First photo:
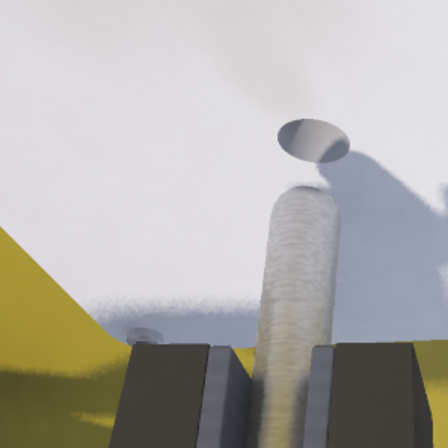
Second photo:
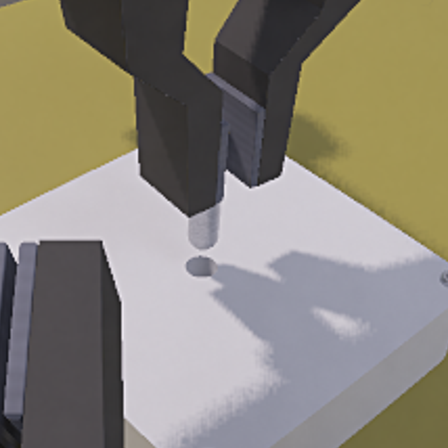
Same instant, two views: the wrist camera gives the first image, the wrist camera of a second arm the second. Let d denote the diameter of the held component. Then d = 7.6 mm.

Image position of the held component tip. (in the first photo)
x=308, y=192
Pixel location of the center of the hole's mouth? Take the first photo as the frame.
x=313, y=141
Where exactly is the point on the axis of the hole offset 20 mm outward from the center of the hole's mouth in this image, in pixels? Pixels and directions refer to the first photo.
x=298, y=297
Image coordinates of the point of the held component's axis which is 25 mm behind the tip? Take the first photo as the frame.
x=288, y=399
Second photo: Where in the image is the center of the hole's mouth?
x=201, y=266
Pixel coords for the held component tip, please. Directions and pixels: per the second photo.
x=202, y=246
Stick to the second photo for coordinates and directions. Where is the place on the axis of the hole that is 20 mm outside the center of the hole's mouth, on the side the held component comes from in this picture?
x=205, y=204
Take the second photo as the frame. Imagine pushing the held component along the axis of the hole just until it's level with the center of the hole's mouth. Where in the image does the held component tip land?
x=201, y=266
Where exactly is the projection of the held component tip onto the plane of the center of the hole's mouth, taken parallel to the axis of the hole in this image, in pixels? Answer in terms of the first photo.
x=313, y=141
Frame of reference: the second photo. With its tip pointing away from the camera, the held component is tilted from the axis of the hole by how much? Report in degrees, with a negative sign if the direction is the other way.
0
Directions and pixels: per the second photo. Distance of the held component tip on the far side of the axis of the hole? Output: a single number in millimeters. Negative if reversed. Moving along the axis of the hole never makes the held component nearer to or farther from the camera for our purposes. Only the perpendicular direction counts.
0.0
